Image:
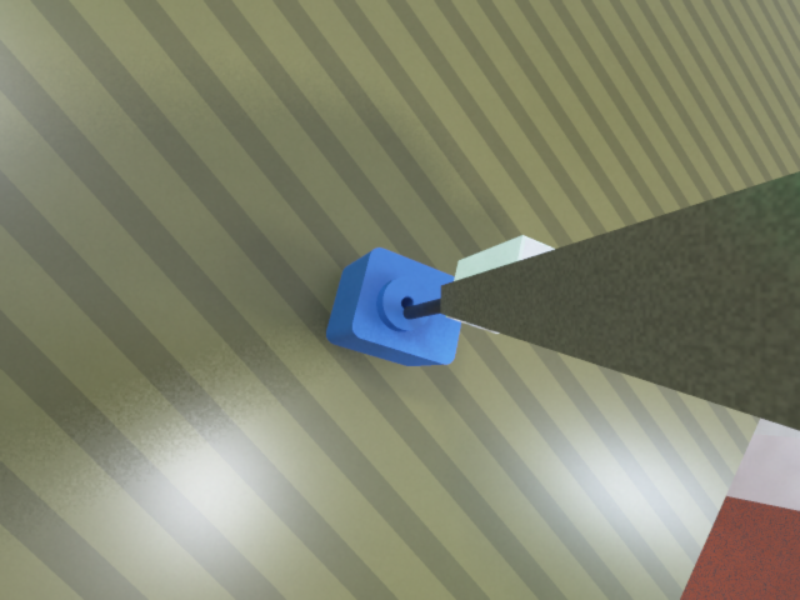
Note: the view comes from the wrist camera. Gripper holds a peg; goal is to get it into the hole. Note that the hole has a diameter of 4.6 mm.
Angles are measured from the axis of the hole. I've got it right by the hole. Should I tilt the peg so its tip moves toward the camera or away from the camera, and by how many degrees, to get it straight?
Tip toward the camera, 6°
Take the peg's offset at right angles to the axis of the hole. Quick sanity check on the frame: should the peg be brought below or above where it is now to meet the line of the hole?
Above
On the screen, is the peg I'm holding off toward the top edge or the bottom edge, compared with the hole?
bottom
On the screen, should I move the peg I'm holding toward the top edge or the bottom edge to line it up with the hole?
top
